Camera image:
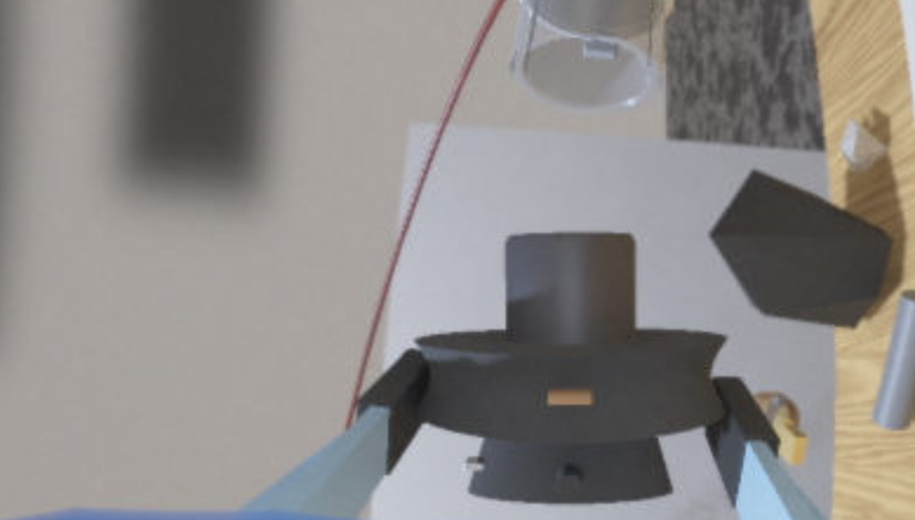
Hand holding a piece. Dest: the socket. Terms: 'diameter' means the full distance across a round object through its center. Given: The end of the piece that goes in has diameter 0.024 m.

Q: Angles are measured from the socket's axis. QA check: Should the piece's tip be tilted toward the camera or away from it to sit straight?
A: The tip should be tilted 16° away from the camera.
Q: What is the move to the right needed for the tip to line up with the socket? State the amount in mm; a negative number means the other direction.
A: -0.7
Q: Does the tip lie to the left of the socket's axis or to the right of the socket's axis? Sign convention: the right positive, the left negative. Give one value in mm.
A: +0.7
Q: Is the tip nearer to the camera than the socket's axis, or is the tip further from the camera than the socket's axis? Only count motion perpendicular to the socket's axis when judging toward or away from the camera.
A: further
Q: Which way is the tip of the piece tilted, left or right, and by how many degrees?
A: Left, 8 degrees
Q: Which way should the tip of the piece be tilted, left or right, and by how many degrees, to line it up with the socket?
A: Right, 8 degrees
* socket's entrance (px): [586, 77]
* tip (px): [570, 235]
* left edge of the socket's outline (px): [524, 69]
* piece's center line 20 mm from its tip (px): [570, 344]
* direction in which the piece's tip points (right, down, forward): [0.00, -0.99, 0.14]
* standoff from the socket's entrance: 32.0 mm
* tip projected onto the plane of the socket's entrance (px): [588, 86]
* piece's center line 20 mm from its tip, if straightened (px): [556, 342]
